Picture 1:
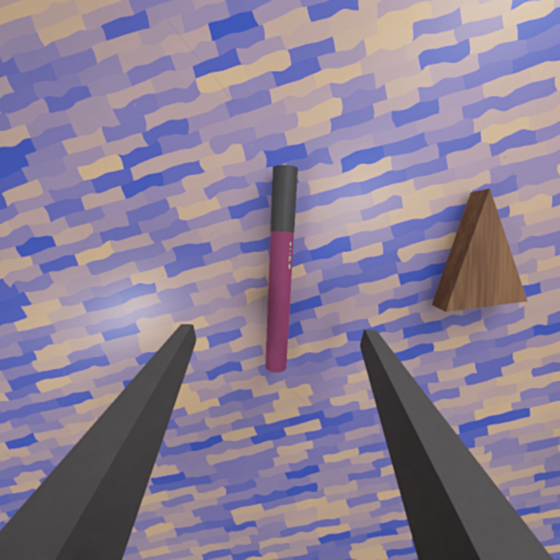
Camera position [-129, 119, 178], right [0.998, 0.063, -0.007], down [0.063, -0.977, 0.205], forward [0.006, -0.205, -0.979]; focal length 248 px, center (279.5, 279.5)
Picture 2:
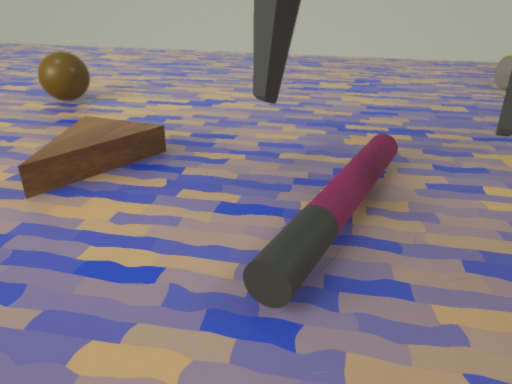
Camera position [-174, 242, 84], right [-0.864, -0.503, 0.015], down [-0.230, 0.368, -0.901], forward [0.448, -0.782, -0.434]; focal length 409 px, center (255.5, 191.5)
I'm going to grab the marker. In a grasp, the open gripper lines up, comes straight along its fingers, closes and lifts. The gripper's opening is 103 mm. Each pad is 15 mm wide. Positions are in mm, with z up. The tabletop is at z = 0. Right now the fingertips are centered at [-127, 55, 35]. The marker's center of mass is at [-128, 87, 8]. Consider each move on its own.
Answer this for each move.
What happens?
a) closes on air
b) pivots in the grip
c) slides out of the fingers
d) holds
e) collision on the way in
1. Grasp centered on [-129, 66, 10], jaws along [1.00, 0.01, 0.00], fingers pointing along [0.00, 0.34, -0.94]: d
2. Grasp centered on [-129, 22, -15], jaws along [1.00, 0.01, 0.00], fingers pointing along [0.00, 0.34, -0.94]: e
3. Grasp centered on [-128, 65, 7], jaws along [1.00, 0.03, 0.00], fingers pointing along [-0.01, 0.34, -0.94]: d
